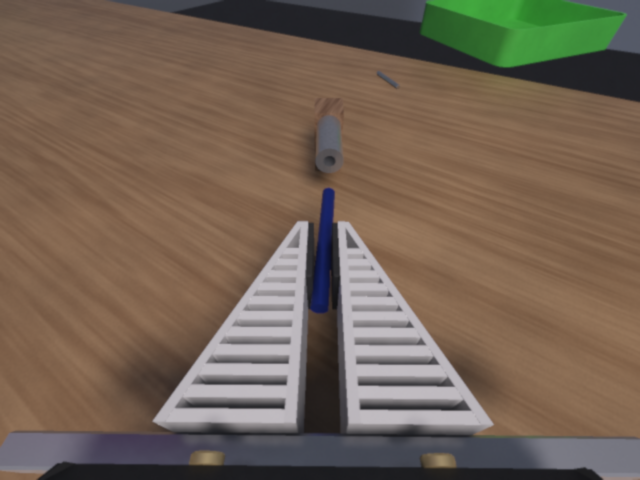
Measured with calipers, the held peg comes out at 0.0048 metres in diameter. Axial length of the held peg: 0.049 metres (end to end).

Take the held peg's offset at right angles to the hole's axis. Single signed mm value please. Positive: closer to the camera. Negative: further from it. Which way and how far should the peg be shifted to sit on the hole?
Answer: -2.6
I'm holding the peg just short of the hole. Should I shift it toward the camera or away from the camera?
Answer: I should shift it away from the camera.
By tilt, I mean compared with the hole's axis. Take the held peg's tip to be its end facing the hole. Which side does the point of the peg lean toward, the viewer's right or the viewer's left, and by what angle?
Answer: The viewer's right, 3°
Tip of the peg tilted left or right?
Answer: Right
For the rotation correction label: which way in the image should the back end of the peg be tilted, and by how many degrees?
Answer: Right, 3°
